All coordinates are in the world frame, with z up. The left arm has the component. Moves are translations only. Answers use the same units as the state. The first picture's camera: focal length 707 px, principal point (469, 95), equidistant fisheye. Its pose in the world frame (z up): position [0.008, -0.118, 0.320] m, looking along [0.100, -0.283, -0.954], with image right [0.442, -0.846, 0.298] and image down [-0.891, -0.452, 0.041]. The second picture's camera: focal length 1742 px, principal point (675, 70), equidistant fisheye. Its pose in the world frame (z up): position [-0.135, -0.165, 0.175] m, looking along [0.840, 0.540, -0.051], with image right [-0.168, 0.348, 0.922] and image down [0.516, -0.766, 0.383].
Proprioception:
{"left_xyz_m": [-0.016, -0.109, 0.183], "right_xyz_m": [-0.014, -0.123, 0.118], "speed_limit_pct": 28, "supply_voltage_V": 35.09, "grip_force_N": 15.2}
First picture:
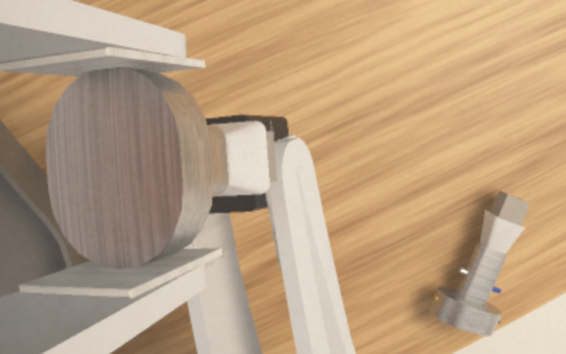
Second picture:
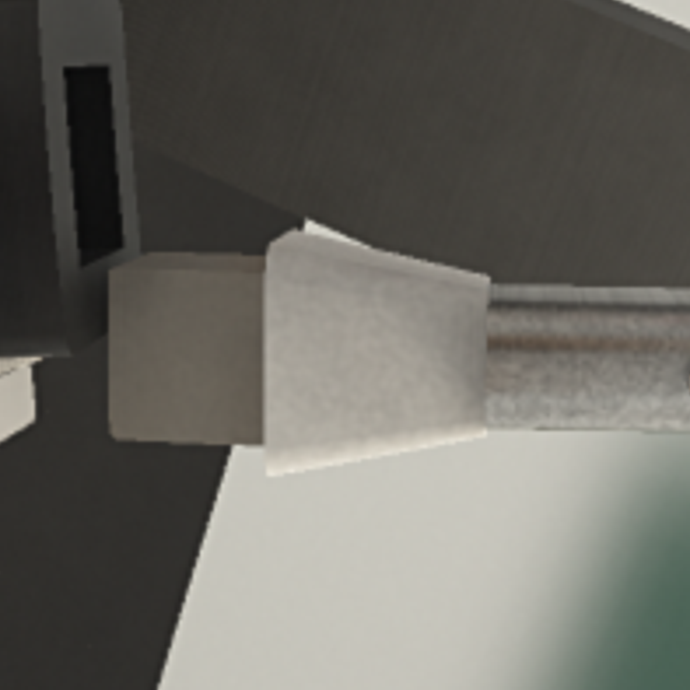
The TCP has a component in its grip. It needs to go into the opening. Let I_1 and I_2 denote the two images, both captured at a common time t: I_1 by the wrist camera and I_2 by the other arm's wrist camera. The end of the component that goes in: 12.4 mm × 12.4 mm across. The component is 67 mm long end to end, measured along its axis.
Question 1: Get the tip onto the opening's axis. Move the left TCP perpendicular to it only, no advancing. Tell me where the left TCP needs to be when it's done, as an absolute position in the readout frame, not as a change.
[-0.024, -0.100, 0.177]
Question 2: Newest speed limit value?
28%
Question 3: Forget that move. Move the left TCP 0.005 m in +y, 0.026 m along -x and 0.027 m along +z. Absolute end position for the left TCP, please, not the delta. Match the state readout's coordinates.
[-0.042, -0.104, 0.210]
